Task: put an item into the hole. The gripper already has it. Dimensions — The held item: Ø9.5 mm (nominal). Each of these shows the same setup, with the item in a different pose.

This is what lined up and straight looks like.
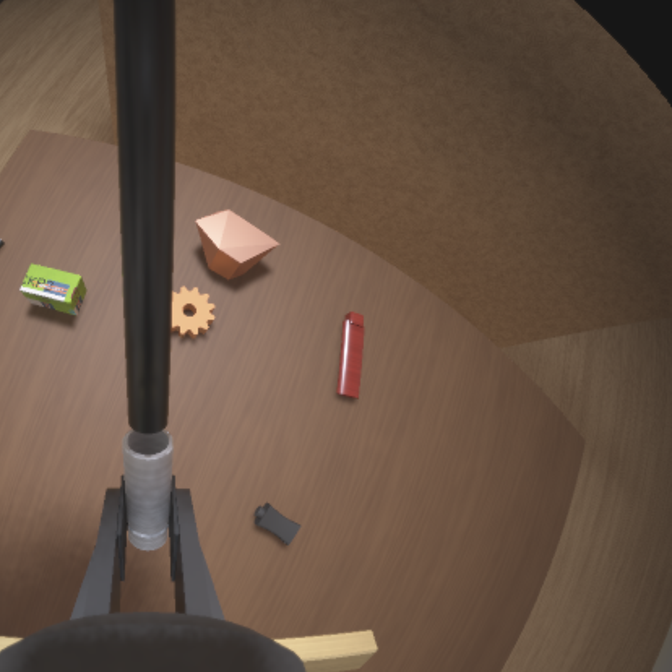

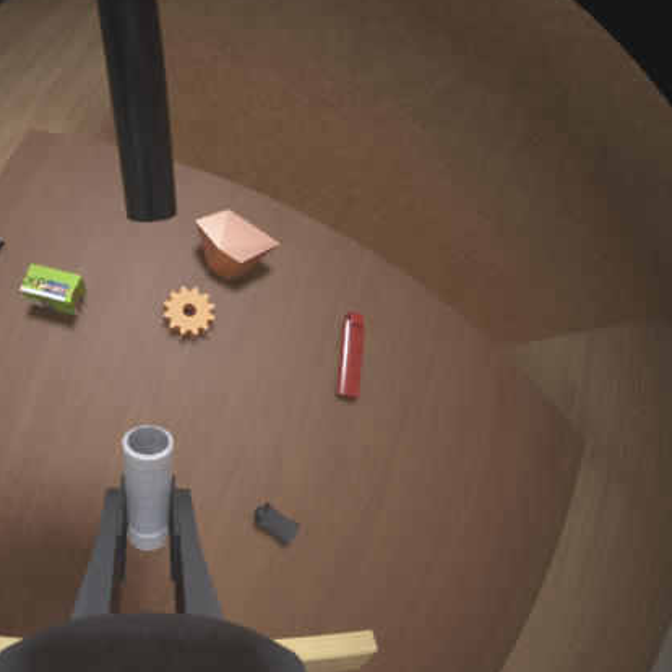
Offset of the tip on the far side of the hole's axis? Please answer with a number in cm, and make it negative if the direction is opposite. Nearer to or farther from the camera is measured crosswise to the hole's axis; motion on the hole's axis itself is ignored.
0.64

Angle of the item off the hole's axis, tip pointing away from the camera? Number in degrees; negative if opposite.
7

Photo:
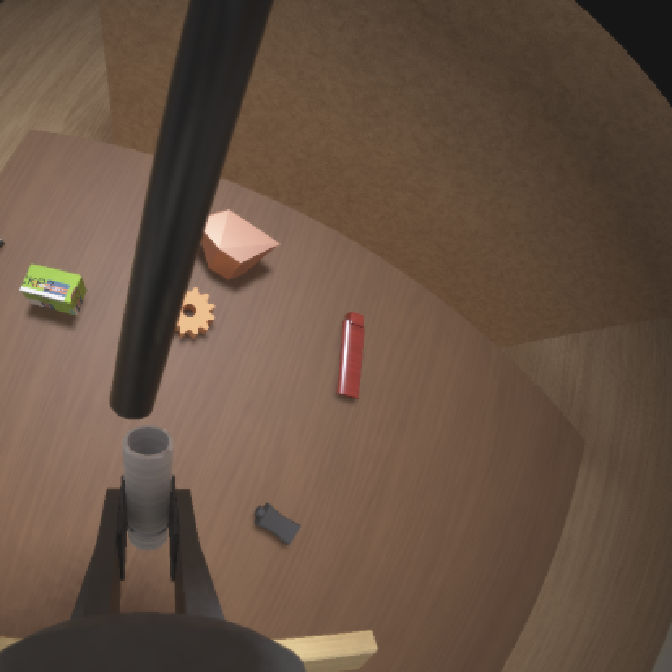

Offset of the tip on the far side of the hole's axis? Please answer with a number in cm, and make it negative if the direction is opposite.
-0.53

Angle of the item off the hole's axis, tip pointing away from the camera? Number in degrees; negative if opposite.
10
